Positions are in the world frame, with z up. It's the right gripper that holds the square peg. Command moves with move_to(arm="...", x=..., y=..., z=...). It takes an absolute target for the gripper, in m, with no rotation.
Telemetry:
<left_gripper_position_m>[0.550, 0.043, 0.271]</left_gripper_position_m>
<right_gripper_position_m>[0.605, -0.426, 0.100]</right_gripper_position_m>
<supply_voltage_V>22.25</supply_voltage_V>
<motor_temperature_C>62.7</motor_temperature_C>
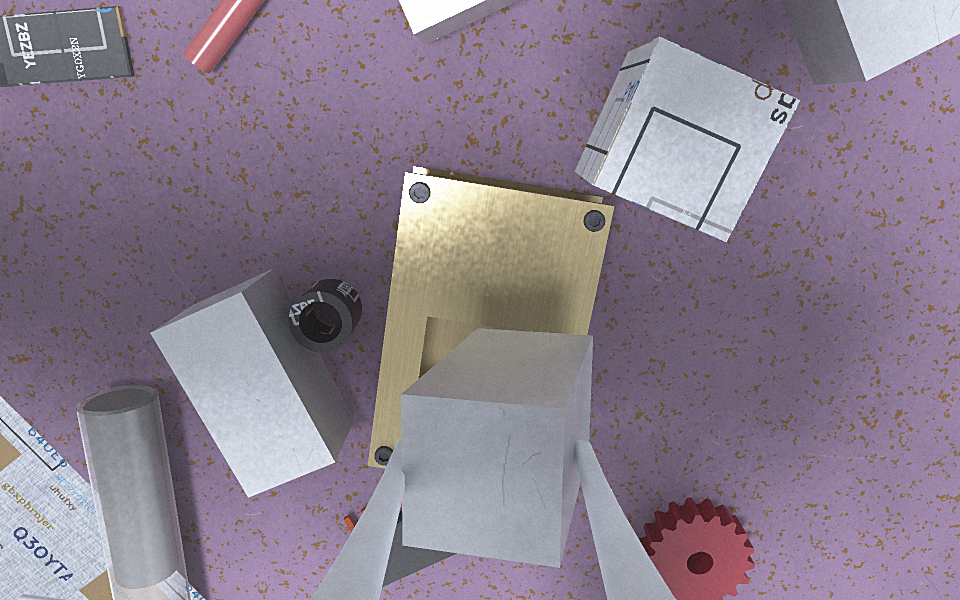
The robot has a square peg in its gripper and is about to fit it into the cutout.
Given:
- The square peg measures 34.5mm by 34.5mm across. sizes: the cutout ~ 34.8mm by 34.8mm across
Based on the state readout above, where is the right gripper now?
[0.605, -0.426, 0.100]
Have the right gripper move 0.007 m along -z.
move_to(arm="right", x=0.605, y=-0.426, z=0.093)
